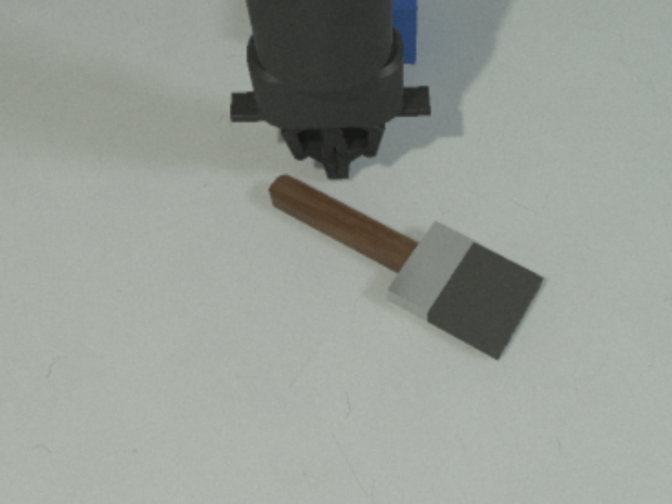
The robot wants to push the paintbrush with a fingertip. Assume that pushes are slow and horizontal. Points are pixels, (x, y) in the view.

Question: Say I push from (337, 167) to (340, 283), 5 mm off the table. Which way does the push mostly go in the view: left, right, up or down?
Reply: down

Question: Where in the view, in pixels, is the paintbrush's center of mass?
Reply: (419, 264)

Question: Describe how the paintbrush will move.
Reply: It slides, and turns counterclockwise by about 40° (seen from above).
